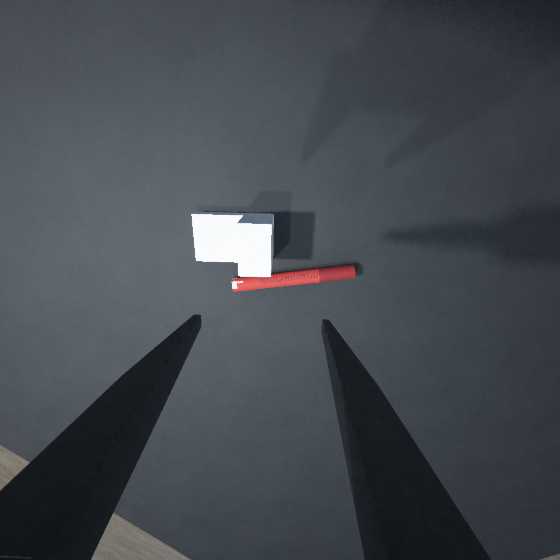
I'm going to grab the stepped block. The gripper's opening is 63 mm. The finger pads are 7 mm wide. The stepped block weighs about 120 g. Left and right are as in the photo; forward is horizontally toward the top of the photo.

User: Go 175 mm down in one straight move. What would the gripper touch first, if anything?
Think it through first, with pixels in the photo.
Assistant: Path of the gripper's tip: [261, 322] to [274, 239]
Height above the table: 179 mm to 5 mm
After 122 mm, a finger hits the stepped block at [238, 254].
Answer: The stepped block
